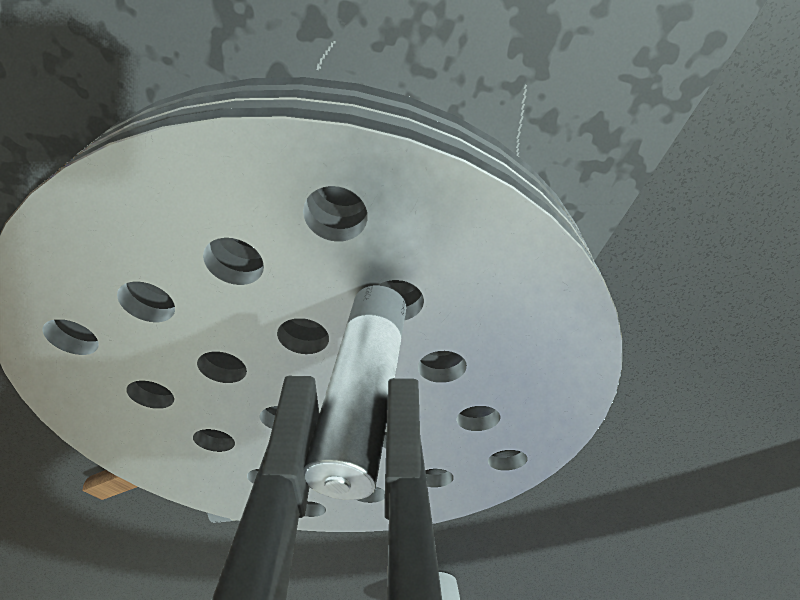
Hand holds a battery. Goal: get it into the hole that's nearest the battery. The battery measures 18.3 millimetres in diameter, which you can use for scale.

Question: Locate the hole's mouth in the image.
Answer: [396, 301]
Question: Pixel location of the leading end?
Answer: [380, 305]
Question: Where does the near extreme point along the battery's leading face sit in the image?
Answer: [380, 285]
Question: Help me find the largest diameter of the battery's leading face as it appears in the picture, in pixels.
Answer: 53
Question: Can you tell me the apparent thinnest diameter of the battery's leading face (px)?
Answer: 39
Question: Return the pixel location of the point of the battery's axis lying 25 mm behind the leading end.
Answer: [367, 359]
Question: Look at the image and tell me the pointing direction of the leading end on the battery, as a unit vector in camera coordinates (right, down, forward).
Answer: [0.12, -0.63, 0.76]
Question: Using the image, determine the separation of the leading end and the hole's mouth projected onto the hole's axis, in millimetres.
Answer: 2.5
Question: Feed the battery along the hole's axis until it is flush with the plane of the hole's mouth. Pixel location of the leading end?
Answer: [380, 300]
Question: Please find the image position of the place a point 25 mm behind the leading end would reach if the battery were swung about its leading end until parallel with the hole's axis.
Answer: [376, 360]
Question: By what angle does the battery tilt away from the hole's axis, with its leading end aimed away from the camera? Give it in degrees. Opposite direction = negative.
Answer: 1
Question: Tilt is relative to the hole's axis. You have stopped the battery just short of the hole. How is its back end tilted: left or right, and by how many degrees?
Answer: Left, 7°
